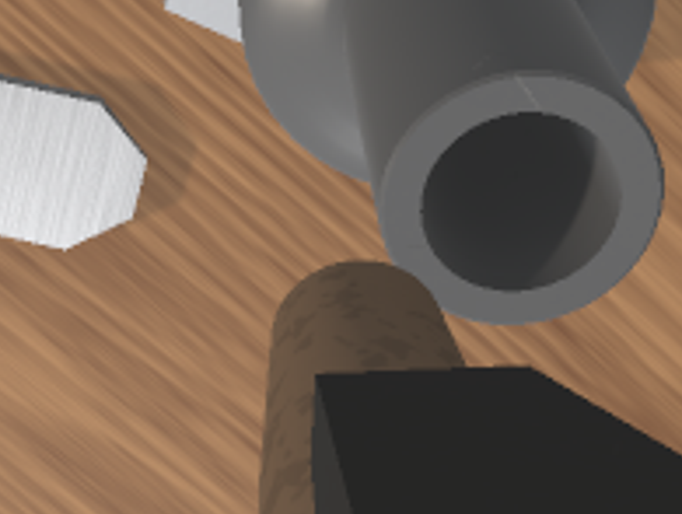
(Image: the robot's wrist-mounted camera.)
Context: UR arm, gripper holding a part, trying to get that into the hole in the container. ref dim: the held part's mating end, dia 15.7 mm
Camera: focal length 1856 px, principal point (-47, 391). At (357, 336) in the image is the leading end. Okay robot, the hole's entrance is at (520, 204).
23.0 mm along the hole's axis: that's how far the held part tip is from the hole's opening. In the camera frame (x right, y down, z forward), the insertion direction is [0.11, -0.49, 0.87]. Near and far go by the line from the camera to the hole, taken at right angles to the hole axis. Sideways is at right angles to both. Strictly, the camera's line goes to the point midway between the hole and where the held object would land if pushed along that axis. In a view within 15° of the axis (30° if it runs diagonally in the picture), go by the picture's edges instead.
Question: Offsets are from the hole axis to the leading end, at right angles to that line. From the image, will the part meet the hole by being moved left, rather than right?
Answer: No
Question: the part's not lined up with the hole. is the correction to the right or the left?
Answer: to the right
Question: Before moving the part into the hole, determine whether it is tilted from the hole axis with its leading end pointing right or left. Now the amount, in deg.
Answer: 0 degrees
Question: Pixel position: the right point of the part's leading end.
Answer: (441, 314)
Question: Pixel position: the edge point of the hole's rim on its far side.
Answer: (540, 287)
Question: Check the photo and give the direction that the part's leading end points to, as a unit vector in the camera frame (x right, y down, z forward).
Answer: [0.11, -0.48, 0.87]
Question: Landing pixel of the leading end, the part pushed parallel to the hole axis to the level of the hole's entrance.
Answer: (336, 210)
